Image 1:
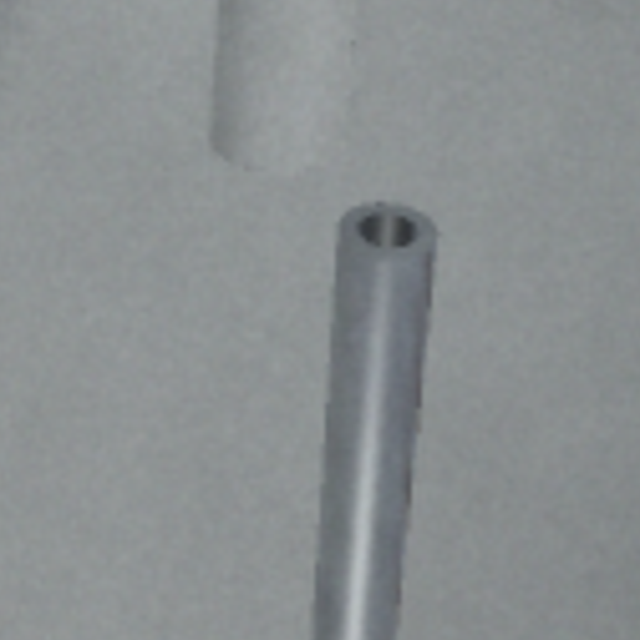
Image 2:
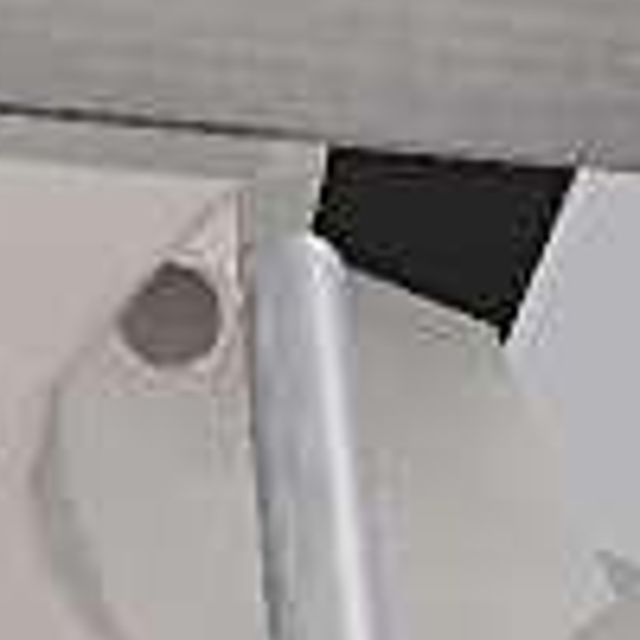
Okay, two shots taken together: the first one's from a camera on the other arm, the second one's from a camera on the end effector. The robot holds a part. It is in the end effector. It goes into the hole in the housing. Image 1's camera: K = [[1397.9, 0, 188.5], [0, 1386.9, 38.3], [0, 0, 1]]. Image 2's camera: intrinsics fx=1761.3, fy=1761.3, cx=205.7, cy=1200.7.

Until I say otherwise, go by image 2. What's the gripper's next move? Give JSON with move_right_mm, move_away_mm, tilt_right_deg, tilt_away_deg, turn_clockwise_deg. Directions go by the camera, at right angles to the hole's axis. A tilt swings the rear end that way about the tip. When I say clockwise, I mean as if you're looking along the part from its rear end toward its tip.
{"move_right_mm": -9.2, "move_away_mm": 4.5, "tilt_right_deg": -2, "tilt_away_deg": -8, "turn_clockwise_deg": 0}
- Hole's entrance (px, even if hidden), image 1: (274, 148)
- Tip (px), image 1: (387, 230)
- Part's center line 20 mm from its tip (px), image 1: (371, 424)
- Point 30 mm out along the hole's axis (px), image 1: (251, 460)
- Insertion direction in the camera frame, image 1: [0.05, -0.94, -0.33]
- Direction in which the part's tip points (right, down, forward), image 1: [0.00, -0.89, -0.46]
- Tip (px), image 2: (292, 282)
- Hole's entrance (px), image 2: (169, 317)
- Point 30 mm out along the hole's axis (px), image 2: (167, 555)
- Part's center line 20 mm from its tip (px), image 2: (311, 476)
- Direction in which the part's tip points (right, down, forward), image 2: [-0.05, -0.89, 0.45]
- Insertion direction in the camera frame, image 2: [-0.01, -0.82, 0.57]
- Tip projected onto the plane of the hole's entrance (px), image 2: (290, 252)
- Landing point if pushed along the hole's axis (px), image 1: (393, 180)
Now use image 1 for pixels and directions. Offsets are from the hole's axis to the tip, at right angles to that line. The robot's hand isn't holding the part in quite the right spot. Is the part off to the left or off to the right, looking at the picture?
It's off to the right.
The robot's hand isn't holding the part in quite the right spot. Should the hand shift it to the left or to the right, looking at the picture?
It should shift it to the left.
